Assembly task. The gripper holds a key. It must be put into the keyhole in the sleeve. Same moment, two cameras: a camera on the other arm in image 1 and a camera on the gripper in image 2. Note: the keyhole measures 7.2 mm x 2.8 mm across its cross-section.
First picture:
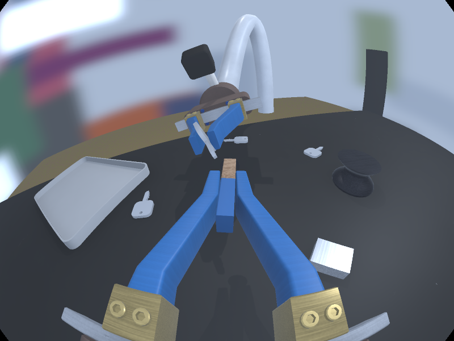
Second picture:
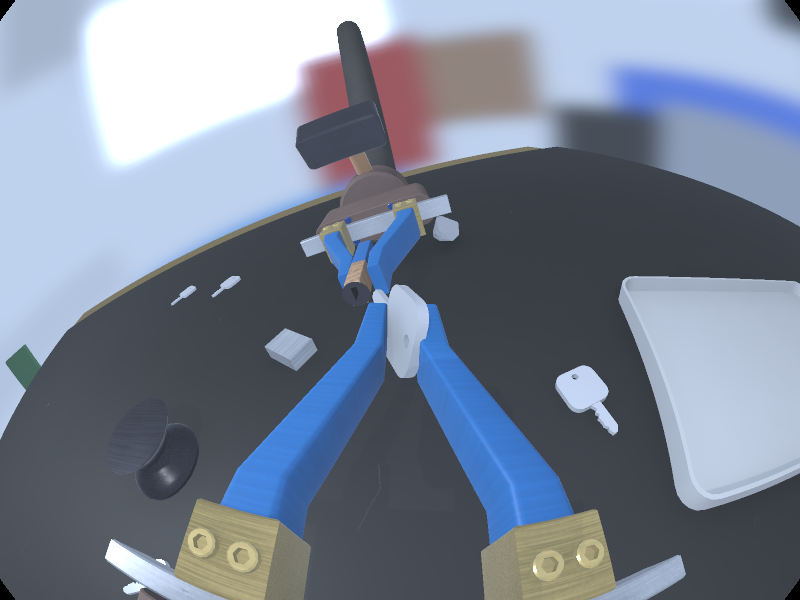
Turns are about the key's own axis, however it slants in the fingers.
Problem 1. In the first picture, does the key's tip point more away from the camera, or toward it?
Toward
